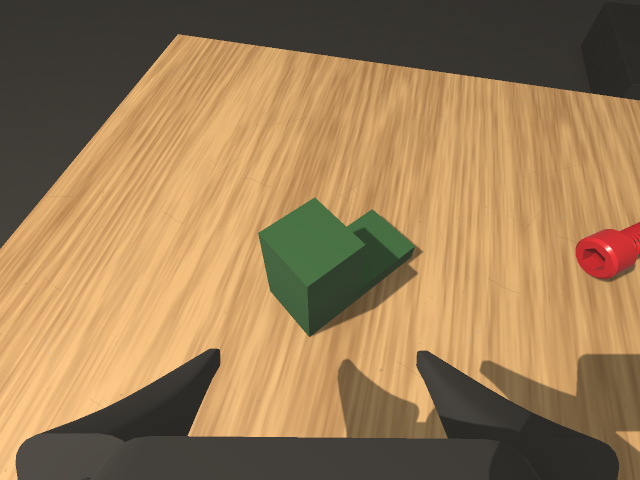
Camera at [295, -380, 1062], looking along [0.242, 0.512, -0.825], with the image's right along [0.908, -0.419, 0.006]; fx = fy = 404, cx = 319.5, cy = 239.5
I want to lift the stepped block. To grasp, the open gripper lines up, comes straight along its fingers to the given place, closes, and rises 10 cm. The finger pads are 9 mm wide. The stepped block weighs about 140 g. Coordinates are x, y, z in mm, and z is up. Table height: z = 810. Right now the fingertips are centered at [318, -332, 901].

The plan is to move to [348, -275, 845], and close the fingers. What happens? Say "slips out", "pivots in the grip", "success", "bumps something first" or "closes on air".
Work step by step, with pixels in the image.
Open fingertips: [259, 281] and [389, 283]
Their height above the table: 35 mm
Way in: clear.
The fingers overlap it by 34 mm from their tips.
They meet a corner or a slope.
That's too steep for friction to hold.
Answer: slips out

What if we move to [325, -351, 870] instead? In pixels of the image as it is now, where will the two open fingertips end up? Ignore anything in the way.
[262, 411] and [439, 412]

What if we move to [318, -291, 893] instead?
[198, 284] and [366, 285]
